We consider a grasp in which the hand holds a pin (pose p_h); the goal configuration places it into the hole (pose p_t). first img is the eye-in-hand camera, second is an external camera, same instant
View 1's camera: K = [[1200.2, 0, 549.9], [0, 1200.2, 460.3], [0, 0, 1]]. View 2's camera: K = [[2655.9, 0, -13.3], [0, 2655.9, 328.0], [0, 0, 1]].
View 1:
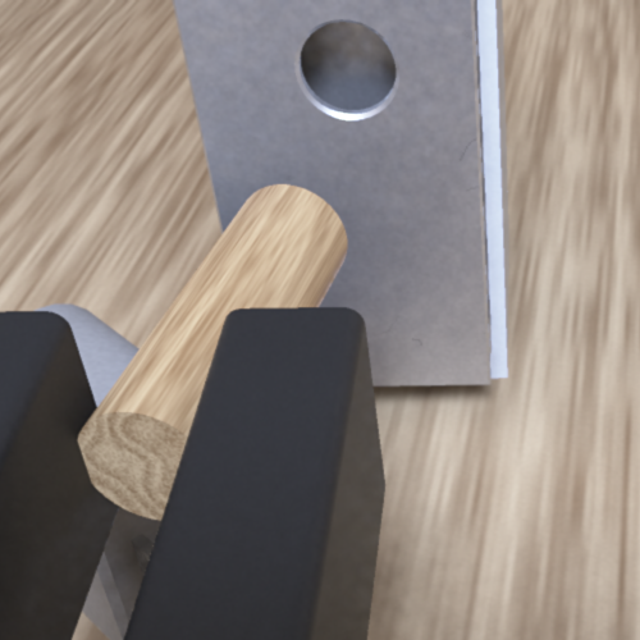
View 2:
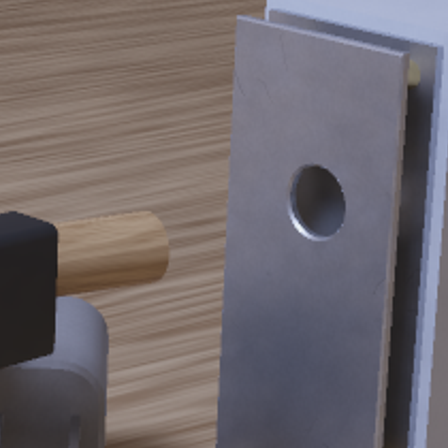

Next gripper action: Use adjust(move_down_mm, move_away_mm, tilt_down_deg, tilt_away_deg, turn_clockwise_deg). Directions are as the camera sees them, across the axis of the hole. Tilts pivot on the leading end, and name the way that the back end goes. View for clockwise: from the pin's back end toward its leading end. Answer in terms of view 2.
adjust(-0.2, -2.0, 5, -9, 0)
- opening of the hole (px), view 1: (347,71)
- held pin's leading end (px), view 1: (293,234)
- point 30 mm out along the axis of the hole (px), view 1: (318,189)
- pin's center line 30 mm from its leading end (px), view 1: (182,411)
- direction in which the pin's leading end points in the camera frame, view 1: [0.15, -0.64, 0.75]
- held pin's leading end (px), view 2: (148,247)
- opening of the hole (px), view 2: (315,202)
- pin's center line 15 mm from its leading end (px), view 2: (69,258)
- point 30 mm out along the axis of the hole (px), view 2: (190,234)
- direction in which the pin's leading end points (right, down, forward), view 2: [0.85, -0.13, 0.51]
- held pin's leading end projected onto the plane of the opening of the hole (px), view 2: (307,206)
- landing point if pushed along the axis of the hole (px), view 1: (334,78)
